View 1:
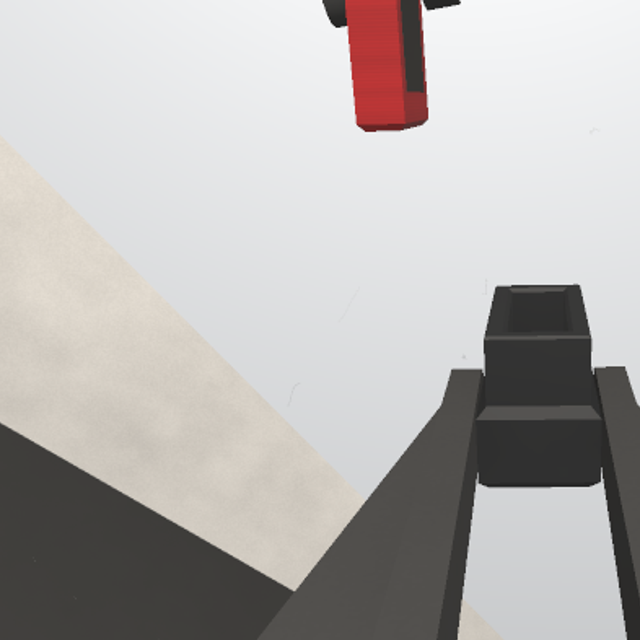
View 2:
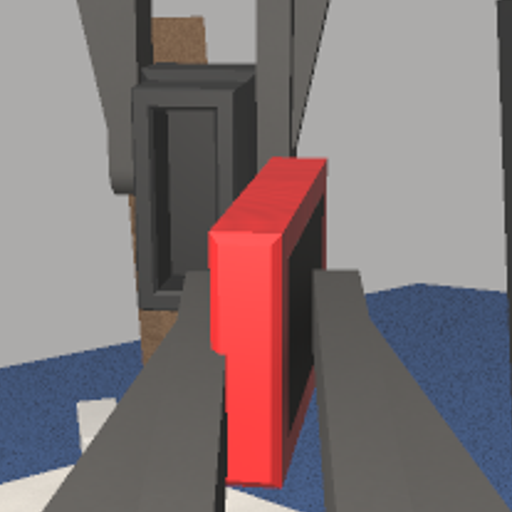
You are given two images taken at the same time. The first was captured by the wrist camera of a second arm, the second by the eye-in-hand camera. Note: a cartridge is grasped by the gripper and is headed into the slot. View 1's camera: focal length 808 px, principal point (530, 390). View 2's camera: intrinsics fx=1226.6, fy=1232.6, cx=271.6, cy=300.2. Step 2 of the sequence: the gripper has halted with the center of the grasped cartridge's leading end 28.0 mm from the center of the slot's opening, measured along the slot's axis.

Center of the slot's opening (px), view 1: (537, 307)
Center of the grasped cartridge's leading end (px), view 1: (396, 128)
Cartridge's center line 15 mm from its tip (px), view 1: (388, 18)
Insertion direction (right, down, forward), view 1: [0.02, 0.94, 0.34]
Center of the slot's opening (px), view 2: (184, 203)
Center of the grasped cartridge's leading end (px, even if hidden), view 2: (300, 255)
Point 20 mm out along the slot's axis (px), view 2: (151, 234)
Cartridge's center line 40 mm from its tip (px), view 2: (247, 362)
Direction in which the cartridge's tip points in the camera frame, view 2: [0.15, -0.28, 0.95]
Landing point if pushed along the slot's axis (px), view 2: (325, 208)
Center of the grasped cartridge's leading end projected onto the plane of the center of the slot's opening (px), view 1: (408, 308)

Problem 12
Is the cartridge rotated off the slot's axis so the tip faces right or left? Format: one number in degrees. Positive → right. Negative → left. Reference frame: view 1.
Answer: 0

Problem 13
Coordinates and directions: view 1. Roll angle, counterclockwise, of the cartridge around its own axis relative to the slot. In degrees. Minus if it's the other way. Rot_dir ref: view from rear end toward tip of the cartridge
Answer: 0

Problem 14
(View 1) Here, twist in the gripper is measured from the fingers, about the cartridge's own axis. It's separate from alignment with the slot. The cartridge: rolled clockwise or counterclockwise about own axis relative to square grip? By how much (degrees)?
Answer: 0°

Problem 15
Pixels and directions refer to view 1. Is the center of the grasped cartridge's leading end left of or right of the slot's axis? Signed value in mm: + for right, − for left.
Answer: -20.8

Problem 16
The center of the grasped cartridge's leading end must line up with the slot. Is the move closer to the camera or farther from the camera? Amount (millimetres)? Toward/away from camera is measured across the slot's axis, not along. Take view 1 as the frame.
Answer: Closer, 1.9 mm

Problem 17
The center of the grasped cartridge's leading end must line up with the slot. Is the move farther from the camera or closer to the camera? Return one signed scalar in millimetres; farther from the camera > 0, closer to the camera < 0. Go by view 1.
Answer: -1.9
